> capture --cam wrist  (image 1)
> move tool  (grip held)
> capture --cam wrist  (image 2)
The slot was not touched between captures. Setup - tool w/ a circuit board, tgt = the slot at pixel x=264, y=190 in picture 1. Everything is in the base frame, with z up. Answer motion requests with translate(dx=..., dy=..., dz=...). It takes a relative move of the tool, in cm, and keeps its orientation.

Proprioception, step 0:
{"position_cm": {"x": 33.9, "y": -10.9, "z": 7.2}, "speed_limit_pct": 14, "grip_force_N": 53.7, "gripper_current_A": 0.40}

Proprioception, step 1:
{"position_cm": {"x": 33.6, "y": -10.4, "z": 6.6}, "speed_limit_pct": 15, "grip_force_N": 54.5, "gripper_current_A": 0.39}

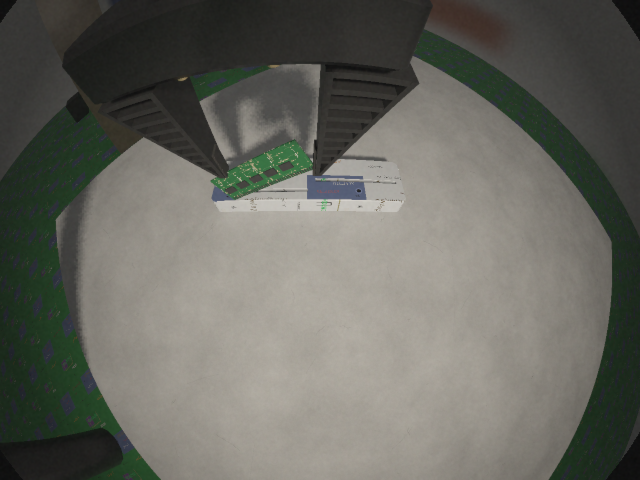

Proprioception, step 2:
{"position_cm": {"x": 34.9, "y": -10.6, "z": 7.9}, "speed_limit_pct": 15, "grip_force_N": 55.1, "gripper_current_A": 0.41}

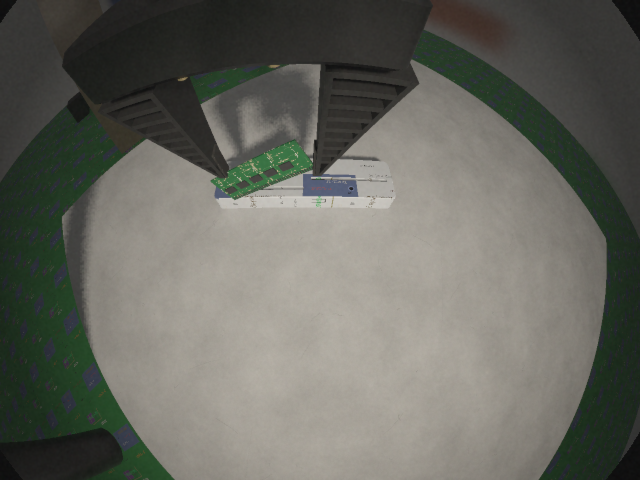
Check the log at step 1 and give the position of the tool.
{"x": 33.6, "y": -10.4, "z": 6.6}

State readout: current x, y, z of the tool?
{"x": 34.9, "y": -10.6, "z": 7.9}

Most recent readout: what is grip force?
55.1 N
